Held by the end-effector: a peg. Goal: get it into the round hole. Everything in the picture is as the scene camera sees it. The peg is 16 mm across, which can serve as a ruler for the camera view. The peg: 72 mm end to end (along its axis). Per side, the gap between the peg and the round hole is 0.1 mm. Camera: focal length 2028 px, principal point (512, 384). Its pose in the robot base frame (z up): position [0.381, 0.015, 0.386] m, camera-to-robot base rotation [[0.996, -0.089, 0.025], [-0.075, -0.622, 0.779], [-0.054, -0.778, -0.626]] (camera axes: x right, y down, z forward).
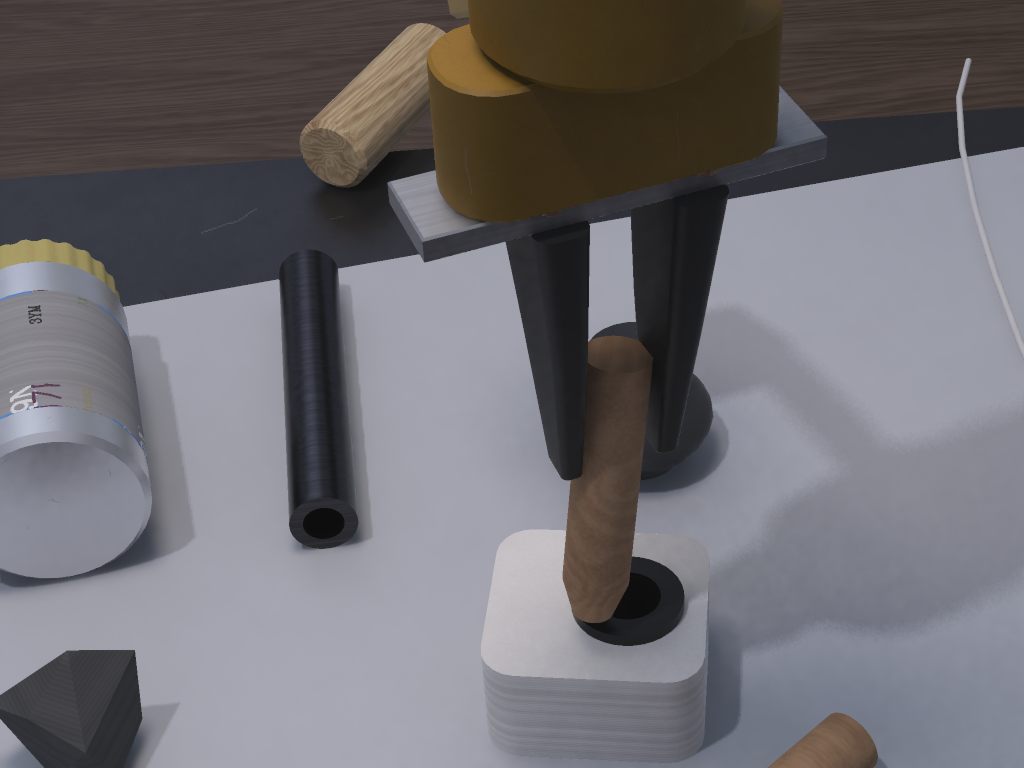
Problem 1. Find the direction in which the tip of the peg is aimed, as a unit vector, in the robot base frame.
[-0.12, -0.11, -0.99]

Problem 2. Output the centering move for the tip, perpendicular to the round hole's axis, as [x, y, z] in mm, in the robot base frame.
[9.4, 7.8, 0.0]

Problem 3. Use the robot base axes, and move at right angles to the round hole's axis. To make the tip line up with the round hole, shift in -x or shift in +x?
+x

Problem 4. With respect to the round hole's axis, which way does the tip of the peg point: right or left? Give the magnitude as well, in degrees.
6° left

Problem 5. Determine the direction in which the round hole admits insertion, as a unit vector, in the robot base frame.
[0.00, 0.00, -1.00]

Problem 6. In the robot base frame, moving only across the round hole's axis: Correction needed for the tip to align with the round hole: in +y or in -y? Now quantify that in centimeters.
0.78 cm +y

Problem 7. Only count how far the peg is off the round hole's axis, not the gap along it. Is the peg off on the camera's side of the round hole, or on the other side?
the camera's side

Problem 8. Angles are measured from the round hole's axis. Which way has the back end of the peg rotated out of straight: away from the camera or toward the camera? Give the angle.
Away from the camera, 7°

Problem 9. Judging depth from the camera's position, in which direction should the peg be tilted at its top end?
Toward the camera's position

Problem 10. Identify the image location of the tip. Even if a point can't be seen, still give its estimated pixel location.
(592, 610)

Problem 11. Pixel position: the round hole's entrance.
(627, 595)

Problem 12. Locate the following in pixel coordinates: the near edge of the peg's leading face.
(593, 623)

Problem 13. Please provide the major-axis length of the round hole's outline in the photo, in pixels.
66

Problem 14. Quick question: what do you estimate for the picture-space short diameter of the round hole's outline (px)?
47

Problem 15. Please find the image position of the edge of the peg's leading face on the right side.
(613, 611)

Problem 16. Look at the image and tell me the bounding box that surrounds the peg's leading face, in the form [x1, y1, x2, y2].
[572, 597, 613, 623]

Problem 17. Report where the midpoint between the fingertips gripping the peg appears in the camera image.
(613, 454)

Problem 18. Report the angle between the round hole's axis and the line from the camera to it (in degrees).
45

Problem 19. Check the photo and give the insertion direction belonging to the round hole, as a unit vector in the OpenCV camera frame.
[0.05, 0.78, 0.63]

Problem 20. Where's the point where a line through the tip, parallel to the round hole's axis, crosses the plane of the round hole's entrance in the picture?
(593, 621)
